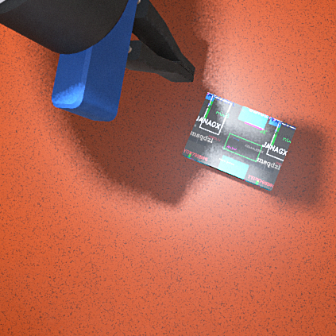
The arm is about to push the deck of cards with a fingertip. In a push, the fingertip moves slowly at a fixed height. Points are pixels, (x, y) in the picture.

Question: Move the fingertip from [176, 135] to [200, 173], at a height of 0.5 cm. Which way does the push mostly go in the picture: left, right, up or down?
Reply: down

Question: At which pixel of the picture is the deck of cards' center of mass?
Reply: [239, 142]

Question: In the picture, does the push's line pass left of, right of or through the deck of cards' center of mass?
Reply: Left of it

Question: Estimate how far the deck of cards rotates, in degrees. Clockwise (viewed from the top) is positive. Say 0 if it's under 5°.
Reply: -32
